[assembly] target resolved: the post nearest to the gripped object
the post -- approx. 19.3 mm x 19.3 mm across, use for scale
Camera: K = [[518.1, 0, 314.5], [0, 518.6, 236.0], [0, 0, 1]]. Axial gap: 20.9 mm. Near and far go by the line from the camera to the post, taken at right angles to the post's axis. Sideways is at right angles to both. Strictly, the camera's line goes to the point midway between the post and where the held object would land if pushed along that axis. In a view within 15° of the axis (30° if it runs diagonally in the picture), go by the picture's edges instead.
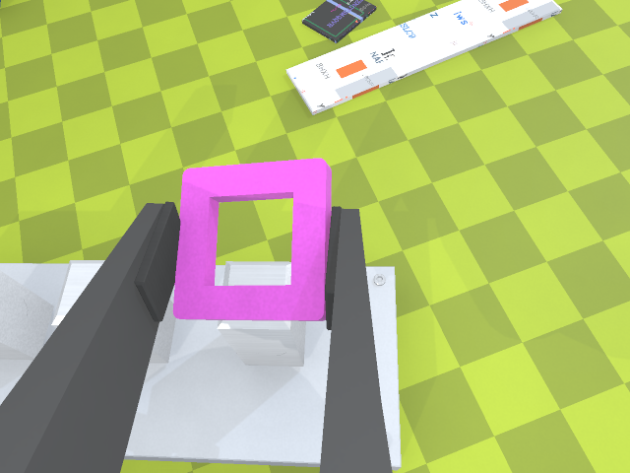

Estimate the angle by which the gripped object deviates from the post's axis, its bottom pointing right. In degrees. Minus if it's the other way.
18

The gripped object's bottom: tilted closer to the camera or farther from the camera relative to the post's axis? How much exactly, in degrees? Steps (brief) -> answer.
Bottom at (256, 243)
10 mm back along its center line: (239, 234)
If it were straight, that would be at (249, 222)
The difference has a component of 6.5 px closer to the camera
At about 4.0 px/mm, that's 6.5 / 4.0 = 1.6 mm
Its tail end leans asin(1.6 / 10) = 9° that way, so its bottom points farther from the camera
Answer: Farther, 9°

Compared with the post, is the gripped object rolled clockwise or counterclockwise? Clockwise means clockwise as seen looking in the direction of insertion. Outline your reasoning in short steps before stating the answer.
Across its bottom, its midline runs from (253, 320) to (260, 170)
Matched to the post, that would run from (255, 320) to (258, 170)
So it's rolled about 2° clockwise
Answer: Clockwise

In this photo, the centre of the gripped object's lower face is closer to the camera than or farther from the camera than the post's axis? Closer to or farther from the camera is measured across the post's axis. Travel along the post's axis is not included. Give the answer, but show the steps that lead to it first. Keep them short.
Bottom at (256, 243), post at (255, 291)
Gap along the axis ≈ 20.9 mm
Pushed straight on, it lands at (269, 278)
Its miss has a component of 6.7 px farther from the camera
Scale that way ≈ 3.42 px/mm
Offset = 6.7 / 3.42 = 2.0 mm
Answer: Farther

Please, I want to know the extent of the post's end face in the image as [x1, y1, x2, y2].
[223, 264, 286, 319]

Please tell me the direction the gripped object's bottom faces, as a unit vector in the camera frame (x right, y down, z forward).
[0.28, 0.19, 0.94]
